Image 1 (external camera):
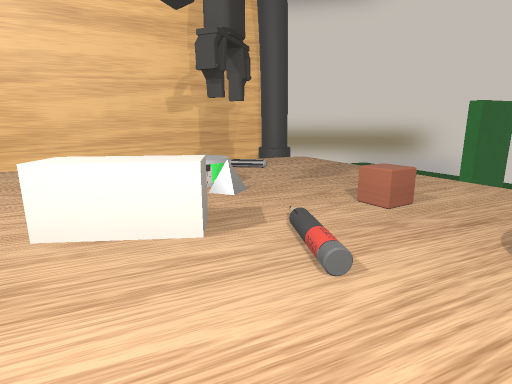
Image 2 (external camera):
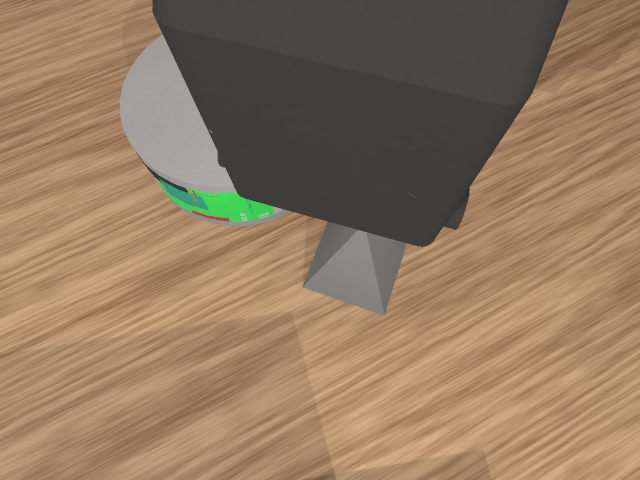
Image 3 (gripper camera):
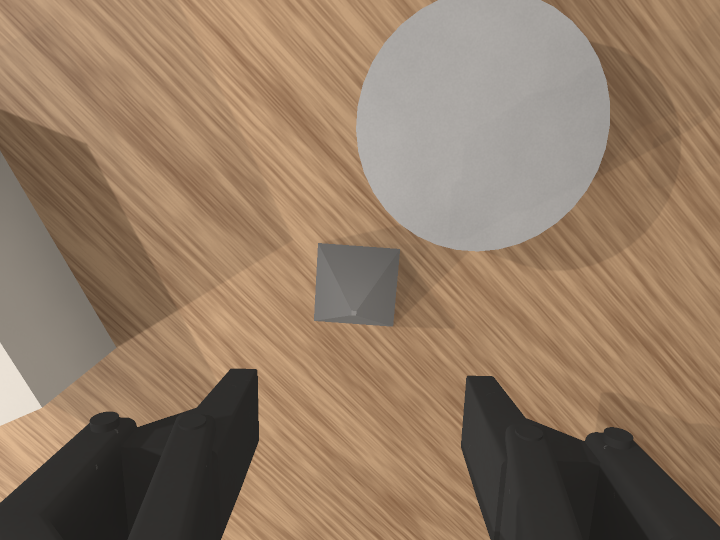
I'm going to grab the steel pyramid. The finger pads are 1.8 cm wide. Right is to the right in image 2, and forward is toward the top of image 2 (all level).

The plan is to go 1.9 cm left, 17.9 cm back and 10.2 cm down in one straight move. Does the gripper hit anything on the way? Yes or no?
Yes
